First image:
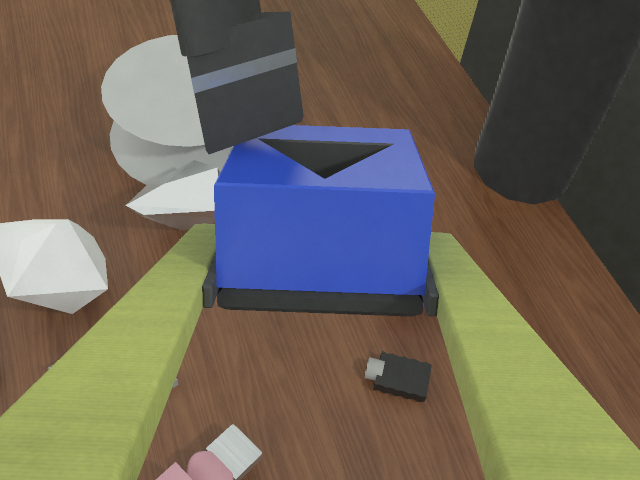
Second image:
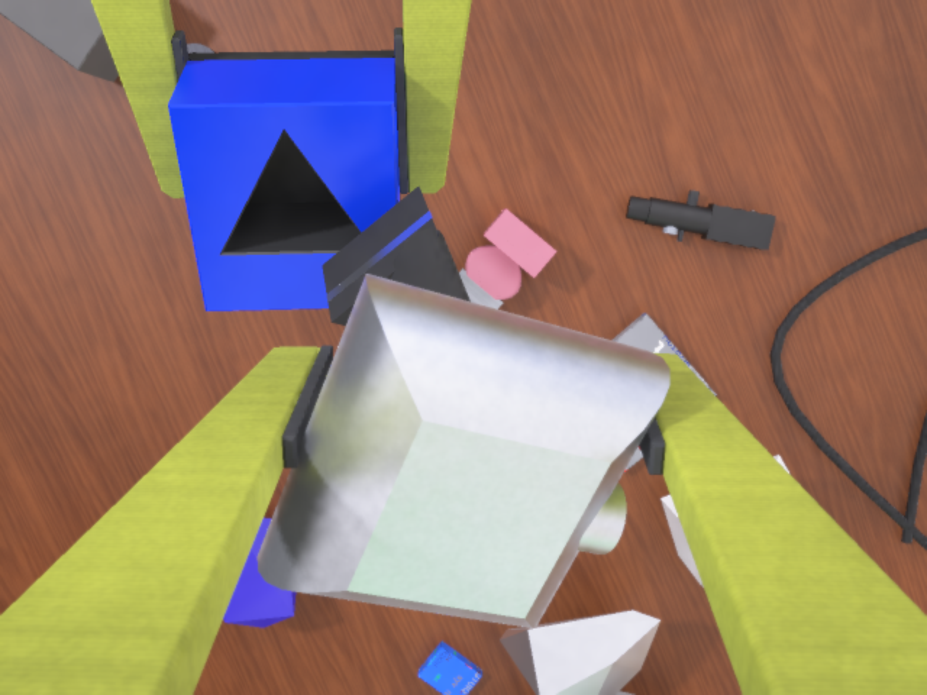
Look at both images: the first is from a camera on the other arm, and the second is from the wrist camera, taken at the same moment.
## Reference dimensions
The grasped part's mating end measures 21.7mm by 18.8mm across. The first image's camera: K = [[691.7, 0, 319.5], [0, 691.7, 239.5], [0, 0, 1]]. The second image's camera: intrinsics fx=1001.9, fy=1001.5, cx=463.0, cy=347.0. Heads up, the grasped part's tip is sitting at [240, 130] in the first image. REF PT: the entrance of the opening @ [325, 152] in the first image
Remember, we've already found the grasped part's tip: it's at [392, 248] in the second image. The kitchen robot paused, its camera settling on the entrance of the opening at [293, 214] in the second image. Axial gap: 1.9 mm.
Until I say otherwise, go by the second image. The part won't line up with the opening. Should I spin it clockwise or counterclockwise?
Spin it 23° counterclockwise.
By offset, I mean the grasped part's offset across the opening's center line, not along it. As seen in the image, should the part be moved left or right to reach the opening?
Left
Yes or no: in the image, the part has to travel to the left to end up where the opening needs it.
Yes
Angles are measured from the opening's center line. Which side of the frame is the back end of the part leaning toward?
Right
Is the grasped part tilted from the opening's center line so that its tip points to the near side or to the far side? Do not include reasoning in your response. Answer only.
Far side
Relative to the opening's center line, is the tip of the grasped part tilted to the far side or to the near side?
Far side
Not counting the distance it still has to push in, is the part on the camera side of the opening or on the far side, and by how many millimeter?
On the far side, 3.6 mm.
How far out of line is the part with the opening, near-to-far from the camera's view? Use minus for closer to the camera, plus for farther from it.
+3.6 mm
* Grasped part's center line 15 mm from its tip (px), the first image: [227, 53]
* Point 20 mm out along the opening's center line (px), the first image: [329, 42]
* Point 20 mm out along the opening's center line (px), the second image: [282, 278]
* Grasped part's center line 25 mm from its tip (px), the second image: [414, 318]
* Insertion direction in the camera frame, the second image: [-0.05, -0.60, 0.80]
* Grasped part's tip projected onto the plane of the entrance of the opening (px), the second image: [392, 242]
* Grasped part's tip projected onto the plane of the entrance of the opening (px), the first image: [240, 140]
